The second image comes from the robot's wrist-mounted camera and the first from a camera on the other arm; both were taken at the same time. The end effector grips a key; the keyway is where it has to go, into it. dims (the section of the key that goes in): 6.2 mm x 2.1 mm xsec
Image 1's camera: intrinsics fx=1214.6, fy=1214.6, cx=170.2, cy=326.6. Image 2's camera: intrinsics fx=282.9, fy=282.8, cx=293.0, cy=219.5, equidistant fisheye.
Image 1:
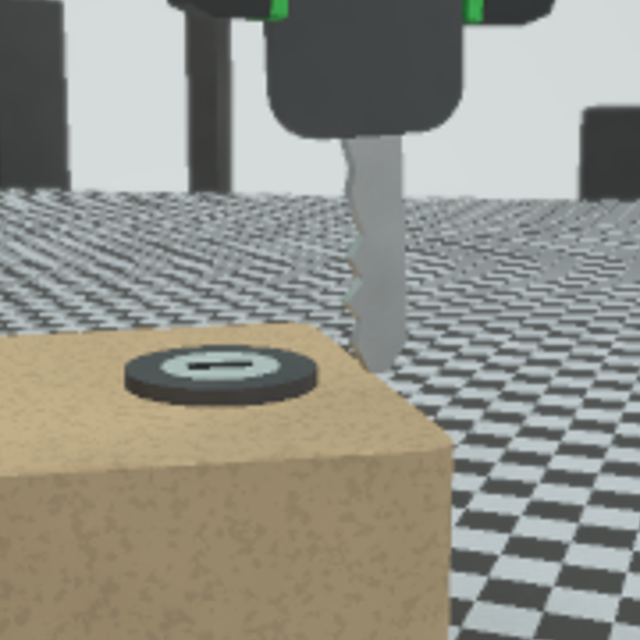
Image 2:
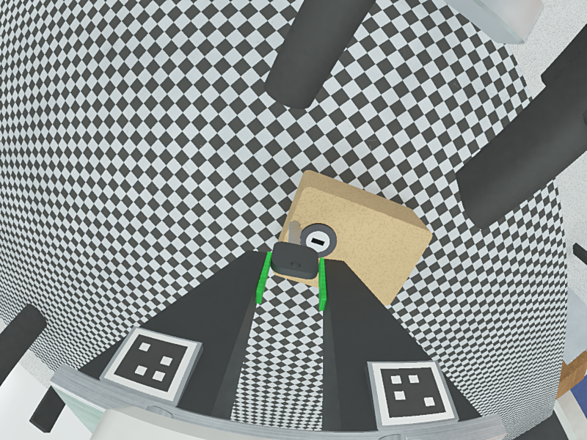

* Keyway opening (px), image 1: [220, 365]
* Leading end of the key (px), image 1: [375, 370]
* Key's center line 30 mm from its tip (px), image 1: [365, 62]
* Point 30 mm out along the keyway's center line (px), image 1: [215, 68]
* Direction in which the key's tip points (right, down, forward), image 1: [0.06, 0.98, 0.17]
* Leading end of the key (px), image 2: [295, 222]
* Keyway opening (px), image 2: [317, 241]
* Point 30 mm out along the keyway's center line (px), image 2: [320, 275]
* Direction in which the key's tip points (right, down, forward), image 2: [0.01, -0.45, 0.89]
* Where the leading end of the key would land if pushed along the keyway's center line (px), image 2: [295, 222]
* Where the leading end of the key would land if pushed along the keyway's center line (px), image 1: [375, 373]
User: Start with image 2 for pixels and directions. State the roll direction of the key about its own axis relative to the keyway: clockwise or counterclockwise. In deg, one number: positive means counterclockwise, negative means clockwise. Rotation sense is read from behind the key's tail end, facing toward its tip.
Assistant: 6
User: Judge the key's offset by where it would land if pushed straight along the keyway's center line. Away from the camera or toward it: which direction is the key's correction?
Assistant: Away from the camera.
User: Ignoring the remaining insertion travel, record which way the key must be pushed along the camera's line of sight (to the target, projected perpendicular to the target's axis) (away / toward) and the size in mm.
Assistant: Away, 11.3 mm
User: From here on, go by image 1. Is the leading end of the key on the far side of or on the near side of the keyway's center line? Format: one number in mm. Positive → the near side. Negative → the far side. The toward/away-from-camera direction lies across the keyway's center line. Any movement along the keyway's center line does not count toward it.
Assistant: 3.2
